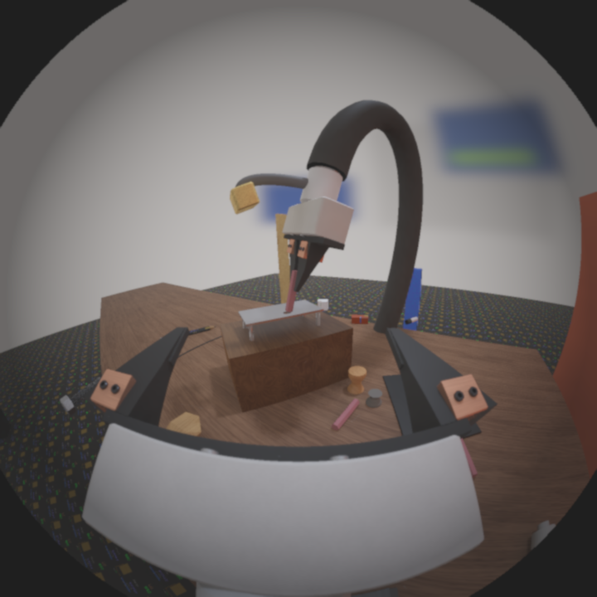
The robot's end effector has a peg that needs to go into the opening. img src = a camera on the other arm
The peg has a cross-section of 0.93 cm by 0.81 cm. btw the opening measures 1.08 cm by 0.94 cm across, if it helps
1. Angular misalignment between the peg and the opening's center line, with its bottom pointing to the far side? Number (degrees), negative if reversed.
1
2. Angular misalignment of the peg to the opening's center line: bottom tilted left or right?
Left
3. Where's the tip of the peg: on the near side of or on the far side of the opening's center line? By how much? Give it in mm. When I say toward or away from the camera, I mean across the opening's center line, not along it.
Can't tell exactly from this view: probably between 13.0 mm to the near side and 4.0 mm to the far side. I'd look again from closer, or from another side.
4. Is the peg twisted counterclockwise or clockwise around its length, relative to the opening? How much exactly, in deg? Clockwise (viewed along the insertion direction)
Hard to tell from this view: probably between 32° clockwise and 28° counterclockwise. A closer look or another angle would help.
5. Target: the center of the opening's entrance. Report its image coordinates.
x=286, y=312
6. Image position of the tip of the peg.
x=288, y=310
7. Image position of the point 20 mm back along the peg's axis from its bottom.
x=291, y=294
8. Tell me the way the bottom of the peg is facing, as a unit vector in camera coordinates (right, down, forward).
[-0.18, 0.95, 0.25]
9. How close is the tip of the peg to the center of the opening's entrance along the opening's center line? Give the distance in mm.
5.2 mm
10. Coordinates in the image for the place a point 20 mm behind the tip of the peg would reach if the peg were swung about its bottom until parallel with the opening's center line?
x=287, y=294
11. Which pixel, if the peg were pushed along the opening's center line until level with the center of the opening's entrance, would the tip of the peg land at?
x=289, y=314
